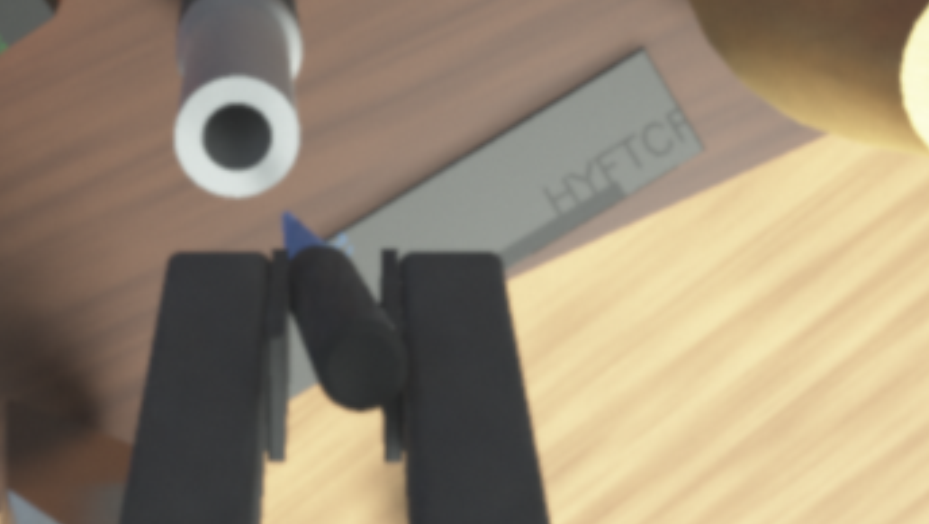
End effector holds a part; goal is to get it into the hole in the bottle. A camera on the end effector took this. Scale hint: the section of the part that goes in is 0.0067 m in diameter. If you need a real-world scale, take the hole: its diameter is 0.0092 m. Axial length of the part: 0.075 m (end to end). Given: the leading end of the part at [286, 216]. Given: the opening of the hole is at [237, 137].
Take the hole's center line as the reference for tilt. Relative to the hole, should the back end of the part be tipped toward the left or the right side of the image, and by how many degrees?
Toward the left side, 4 degrees
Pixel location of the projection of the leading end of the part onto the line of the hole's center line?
[236, 145]
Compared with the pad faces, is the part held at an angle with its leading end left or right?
left
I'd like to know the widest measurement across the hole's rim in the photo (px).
72
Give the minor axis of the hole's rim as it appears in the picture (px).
69
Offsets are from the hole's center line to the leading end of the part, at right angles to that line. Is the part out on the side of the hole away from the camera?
Yes
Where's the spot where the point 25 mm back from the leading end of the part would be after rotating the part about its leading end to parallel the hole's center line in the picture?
[291, 292]
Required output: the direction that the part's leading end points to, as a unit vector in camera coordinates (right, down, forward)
[-0.11, 0.03, 0.99]
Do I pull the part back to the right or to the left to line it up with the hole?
left
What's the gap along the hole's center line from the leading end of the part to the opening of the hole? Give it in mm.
3.3 mm
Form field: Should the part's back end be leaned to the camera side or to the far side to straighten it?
The back end should be leaned 10° to the far side.
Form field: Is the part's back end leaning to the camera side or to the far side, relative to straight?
The back end leans 10° to the camera side.
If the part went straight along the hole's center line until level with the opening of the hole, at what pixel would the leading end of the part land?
[286, 207]
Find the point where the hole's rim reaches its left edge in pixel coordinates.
[201, 138]
